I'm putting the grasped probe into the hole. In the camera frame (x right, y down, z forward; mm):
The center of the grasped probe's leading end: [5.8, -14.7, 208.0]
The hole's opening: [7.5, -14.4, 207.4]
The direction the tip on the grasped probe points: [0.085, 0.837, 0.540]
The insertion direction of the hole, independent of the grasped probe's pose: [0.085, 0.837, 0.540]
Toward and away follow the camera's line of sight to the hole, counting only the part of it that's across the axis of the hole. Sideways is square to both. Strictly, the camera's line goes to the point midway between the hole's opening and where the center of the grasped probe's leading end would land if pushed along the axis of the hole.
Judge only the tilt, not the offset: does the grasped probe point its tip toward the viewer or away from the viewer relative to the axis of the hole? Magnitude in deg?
0°

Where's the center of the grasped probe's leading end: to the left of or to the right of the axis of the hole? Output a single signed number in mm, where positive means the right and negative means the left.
-1.7

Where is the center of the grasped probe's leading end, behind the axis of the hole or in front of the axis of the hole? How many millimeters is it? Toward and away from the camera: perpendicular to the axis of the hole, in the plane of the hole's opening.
Behind, 0.7 mm
